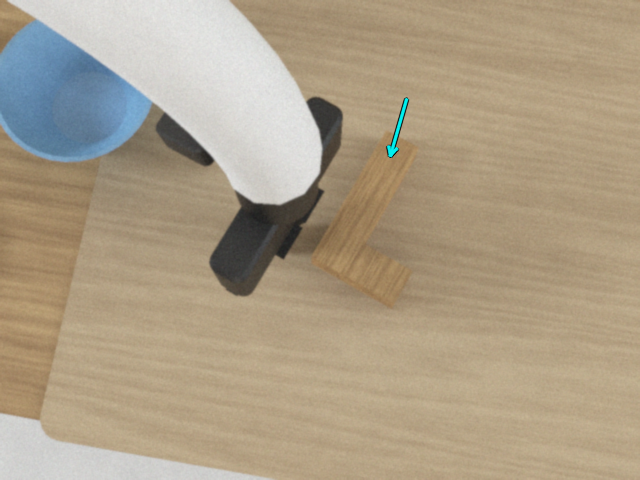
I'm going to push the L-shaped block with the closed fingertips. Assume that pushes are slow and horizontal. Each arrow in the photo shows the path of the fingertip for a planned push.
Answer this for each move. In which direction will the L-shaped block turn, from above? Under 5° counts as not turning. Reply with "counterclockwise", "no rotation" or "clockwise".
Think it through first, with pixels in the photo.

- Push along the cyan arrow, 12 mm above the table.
Center of mass: (368, 224)
Path: (406, 99) to (390, 155)
Looking along the push, its line passes 2 mm left of the center of mass.
That leaves almost no lever to turn it.
Answer: no rotation
